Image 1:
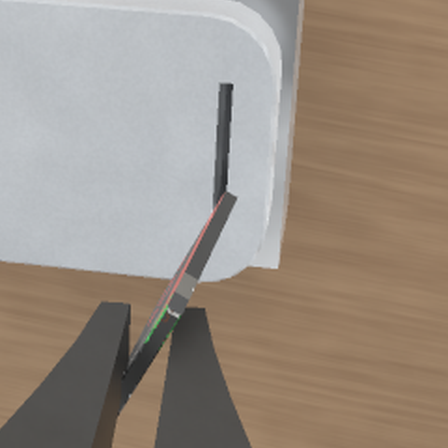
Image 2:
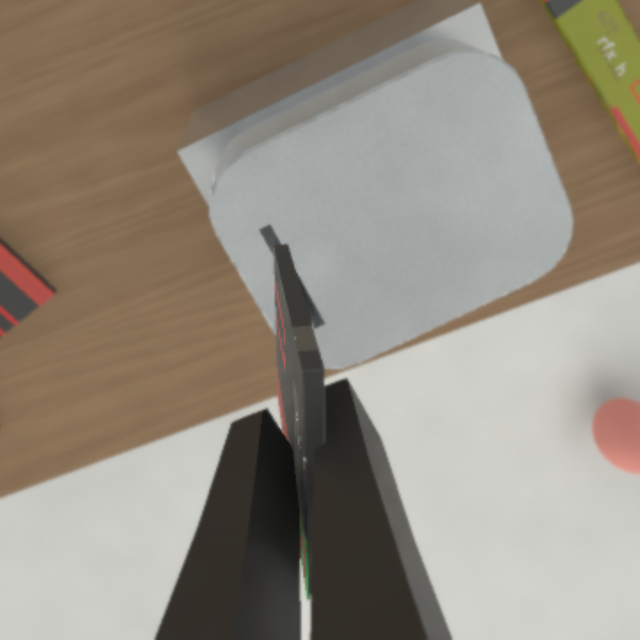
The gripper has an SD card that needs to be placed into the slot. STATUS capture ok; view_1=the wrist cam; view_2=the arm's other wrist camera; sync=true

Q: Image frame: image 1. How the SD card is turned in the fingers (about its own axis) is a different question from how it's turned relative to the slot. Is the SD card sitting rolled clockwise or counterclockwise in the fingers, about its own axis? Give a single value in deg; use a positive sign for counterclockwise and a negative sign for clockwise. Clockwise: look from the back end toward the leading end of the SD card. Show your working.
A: Across its leading end, its midline runs from (190, 247) to (202, 254)
Square in the fingers, that would run from (190, 249) to (203, 252)
So it's rolled about 25° clockwise
=> -25
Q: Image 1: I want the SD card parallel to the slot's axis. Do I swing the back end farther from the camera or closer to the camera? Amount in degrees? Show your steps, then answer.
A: If it were straight, the SD card would be seen about 27° from end-on
It's seen about 33° from end-on
Its back end leans 33 - 27 = 6° farther from the camera, so its leading end points closer to the camera
=> 6° closer
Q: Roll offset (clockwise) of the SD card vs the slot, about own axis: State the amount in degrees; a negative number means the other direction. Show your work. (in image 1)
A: Across its leading end, its midline runs from (190, 247) to (202, 254)
Matched to the slot, that would run from (190, 249) to (203, 251)
So it's rolled about 25° clockwise
=> +25
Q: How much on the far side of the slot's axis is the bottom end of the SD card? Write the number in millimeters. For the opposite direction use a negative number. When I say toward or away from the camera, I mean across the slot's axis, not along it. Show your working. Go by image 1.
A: Image 1: leading end at (196, 250), slot at (222, 149)
Image 2: leading end at (282, 321), slot at (293, 278)
Let g be the gap along the axis, d the offset away from image 1's camera, and s the offset to the right in image 1
s ≈ 1.6 mm
In image 1 it looks 16.2 mm out along the axis: 0.36 g + 0.93 d - 0.01 s = 16.2
In image 2 it looks 6.0 mm out along the axis: 0.51 g - 0.85 d + 0.07 s = 6.0
Solving: g = 24.7 mm, d = 7.9 mm
=> +7.9
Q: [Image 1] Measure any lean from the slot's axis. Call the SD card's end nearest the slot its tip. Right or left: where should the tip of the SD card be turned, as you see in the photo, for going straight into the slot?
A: left
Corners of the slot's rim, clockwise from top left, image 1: (219, 82), (233, 83), (225, 213), (212, 211)
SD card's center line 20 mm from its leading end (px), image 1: (160, 323)
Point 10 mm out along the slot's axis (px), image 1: (215, 169)
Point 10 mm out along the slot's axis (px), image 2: (296, 308)
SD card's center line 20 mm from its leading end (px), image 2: (299, 407)
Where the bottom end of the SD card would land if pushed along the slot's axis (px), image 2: (276, 243)
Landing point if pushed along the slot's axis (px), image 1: (217, 191)
